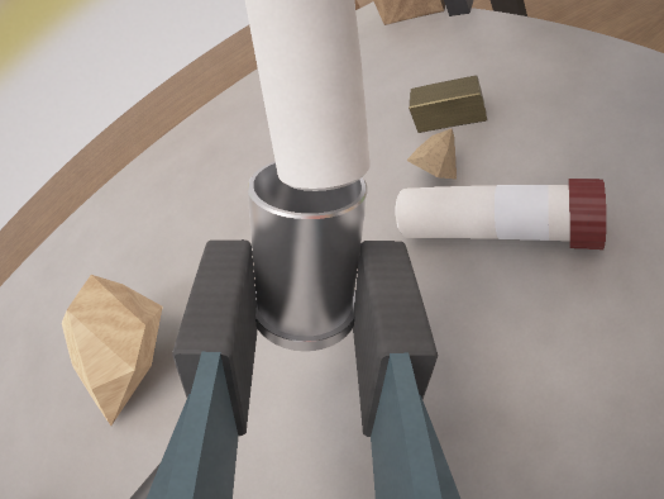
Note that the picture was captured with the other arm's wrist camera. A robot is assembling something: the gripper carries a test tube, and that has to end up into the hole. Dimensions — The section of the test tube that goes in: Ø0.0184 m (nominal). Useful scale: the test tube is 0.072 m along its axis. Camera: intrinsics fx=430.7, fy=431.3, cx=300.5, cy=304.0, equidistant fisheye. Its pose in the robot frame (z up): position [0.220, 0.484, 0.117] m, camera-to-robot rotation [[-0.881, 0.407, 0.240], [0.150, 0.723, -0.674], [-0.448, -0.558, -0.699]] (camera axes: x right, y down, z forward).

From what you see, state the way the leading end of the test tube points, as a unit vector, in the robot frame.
[0.33, 0.11, -0.94]

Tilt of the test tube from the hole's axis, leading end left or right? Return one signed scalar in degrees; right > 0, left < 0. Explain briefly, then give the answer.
Leading end at [324, 172]
30 mm back along its center line: [303, 21]
If it were straight, that would be at [330, 22]
The difference has a component of 27.6 px left
At about 5.92 px/mm, that's 27.6 / 5.92 = 4.7 mm
Its back end leans asin(4.7 / 30) = 9° that way, so its leading end points right
So: 9

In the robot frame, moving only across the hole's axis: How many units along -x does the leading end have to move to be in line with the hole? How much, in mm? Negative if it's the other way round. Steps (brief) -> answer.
Move right ≈ -3.2 mm, along [-0.87, 0.20, -0.45]
Move to the far side ≈ -1.8 mm, along [-0.17, -0.98, -0.09]
x: -3.2 × -0.87 + -1.8 × -0.17 = 3.1 mm
So: -3.1

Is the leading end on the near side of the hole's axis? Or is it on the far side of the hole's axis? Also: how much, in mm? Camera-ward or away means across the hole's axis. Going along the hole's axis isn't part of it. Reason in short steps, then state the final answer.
Leading end at [324, 172], hole at [307, 182]
Gap along the axis ≈ 1.6 mm
Pushed straight in, it lands at [324, 178]
Its miss has a component of 4.6 px to the far side
Scale that way ≈ 2.51 px/mm
Offset = 4.6 / 2.51 = 1.8 mm
So: 1.8 mm to the far side

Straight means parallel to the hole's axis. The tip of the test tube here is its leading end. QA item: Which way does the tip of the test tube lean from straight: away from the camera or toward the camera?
The tip leans 5° toward the camera.

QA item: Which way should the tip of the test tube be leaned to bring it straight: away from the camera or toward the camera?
The tip should be leaned 5° away from the camera.

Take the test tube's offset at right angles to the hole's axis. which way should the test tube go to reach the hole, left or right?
left

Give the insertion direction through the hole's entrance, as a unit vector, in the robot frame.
[0.46, 0.00, -0.89]

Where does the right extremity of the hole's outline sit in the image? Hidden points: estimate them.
[361, 185]

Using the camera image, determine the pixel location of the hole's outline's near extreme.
[305, 213]

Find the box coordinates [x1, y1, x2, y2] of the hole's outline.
[253, 158, 361, 213]

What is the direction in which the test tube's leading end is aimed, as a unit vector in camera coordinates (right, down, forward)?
[0.14, 0.74, 0.66]

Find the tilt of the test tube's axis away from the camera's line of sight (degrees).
66

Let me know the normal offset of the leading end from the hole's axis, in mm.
3.7
